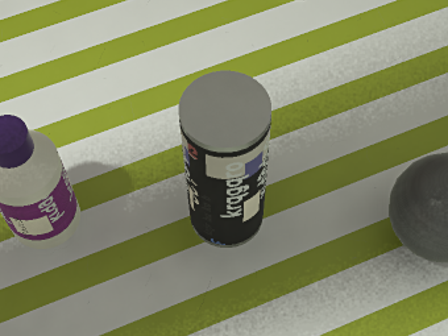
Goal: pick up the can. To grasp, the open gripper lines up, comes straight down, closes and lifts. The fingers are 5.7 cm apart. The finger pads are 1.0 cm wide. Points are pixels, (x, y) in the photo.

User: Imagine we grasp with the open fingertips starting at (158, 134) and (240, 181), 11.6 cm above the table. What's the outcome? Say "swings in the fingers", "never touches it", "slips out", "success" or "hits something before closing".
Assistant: slips out
